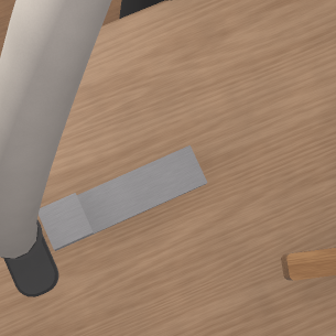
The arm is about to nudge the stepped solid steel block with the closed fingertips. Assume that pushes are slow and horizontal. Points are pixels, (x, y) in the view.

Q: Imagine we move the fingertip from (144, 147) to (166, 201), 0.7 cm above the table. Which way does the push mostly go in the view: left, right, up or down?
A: down

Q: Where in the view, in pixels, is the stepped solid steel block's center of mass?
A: (102, 206)

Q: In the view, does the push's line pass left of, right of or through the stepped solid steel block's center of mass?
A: Right of it

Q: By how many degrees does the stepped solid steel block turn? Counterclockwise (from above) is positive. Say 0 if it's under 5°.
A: -30
